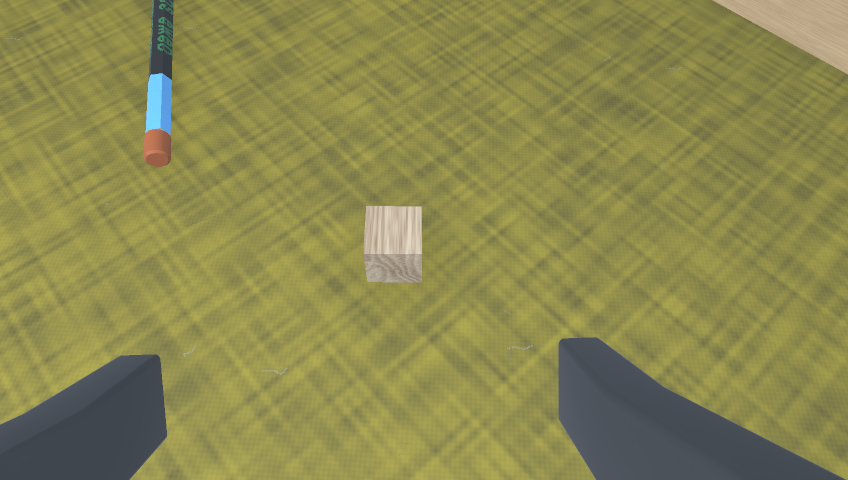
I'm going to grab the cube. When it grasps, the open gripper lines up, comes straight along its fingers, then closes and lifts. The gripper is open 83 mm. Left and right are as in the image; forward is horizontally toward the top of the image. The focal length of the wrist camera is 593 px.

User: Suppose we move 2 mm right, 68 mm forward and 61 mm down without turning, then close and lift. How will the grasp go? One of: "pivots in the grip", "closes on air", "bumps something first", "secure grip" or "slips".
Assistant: secure grip
